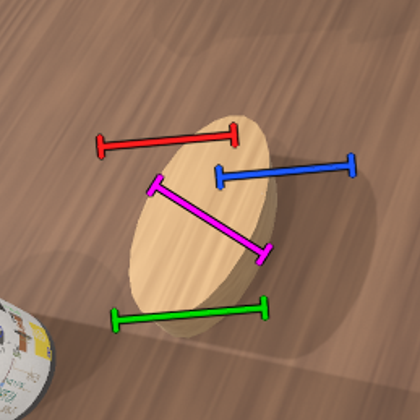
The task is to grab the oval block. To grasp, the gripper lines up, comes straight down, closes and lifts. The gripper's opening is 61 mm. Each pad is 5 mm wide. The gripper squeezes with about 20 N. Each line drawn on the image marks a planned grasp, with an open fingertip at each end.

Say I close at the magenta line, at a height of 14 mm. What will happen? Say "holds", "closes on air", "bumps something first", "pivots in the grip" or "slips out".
holds
